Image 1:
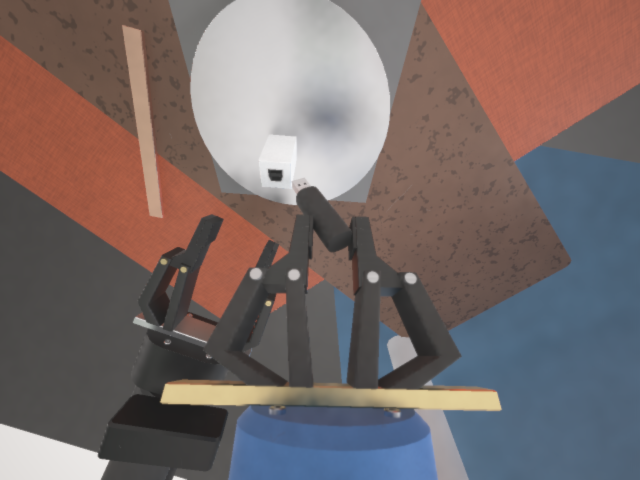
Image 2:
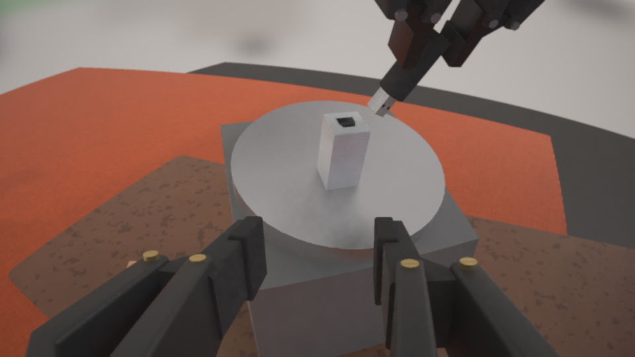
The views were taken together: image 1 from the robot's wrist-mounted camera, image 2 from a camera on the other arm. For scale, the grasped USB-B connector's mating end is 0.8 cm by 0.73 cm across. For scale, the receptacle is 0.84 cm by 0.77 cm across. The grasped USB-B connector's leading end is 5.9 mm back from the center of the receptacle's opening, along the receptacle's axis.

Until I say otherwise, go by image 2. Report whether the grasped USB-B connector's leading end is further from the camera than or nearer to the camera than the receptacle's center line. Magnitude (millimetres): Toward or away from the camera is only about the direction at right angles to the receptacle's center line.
further, 6 mm
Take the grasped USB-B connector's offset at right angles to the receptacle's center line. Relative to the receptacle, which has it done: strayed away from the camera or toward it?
away
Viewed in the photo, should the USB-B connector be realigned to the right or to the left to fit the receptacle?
Left
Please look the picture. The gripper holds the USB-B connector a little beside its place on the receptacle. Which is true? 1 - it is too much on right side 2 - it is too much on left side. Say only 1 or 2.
1
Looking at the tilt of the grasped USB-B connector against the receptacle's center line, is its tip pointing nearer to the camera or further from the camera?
nearer
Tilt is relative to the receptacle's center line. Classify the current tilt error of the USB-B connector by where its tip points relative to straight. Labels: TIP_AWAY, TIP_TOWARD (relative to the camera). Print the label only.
TIP_TOWARD
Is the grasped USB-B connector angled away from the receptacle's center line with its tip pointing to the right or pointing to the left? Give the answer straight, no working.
left
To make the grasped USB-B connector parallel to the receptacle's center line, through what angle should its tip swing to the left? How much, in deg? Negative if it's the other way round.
-25.7
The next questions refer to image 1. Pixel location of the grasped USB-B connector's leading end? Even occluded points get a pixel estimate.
[298, 184]
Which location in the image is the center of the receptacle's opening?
[275, 175]
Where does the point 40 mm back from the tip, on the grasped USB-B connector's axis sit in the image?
[331, 229]
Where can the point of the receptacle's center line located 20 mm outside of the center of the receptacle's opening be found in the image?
[270, 195]
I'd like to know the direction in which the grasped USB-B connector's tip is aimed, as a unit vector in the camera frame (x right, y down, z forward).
[-0.46, -0.69, 0.56]
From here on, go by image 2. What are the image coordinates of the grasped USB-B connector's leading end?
[375, 111]
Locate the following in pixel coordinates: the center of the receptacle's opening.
[346, 122]
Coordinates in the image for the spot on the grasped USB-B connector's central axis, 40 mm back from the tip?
[427, 47]
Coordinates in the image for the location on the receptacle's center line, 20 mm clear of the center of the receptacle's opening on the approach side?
[352, 86]
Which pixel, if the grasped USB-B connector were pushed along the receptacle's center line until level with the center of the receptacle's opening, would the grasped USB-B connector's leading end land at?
[373, 121]
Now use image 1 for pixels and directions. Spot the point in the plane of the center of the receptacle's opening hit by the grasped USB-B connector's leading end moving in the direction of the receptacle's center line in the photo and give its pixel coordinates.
[298, 178]
